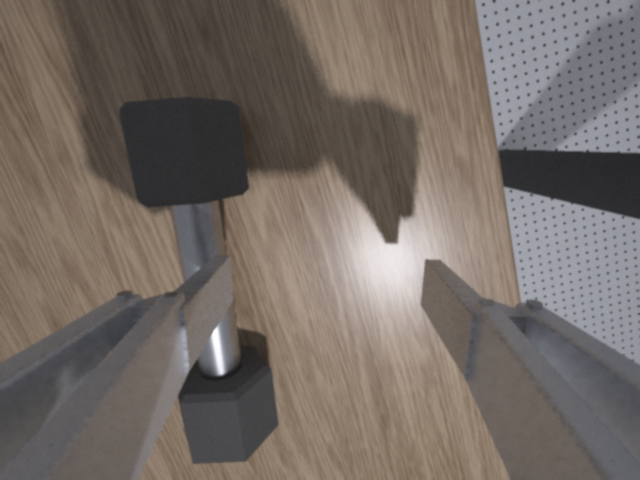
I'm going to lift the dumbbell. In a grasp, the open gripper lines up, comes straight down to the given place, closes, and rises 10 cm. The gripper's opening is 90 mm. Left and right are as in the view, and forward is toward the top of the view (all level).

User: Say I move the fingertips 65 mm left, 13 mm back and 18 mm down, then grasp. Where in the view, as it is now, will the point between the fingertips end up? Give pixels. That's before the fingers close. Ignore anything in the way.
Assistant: (205, 289)

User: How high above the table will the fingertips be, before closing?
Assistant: 31 mm

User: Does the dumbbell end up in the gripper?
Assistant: No

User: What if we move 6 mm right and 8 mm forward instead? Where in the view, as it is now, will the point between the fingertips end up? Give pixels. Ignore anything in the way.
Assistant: (339, 264)

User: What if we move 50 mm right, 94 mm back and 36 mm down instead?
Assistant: (404, 397)

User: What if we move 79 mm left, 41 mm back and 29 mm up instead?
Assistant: (142, 394)

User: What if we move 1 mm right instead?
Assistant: (328, 280)

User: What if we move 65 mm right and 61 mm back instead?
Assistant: (452, 392)
